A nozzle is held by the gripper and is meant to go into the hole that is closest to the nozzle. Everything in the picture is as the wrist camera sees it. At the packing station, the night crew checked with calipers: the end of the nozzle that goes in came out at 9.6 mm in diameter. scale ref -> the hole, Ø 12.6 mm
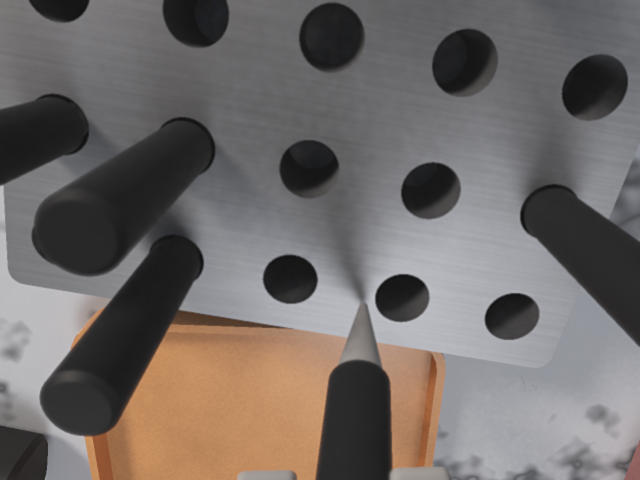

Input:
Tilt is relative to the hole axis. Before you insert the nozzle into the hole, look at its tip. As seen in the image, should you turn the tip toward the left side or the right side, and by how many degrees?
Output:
The left side, 5 degrees
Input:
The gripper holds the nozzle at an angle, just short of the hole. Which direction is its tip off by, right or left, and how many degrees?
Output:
Right, 5 degrees
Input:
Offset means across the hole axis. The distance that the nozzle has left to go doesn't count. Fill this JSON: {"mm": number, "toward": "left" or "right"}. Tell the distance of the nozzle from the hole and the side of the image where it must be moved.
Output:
{"mm": 9, "toward": "right"}
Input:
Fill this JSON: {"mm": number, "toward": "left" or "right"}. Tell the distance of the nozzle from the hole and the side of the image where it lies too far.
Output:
{"mm": 9, "toward": "left"}
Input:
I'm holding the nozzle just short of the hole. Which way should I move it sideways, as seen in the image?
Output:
Right.
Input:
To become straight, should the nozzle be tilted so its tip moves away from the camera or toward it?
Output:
It should be tilted so its tip moves away from the camera.
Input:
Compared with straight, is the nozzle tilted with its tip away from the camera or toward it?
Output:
It's tilted with its tip toward the camera.
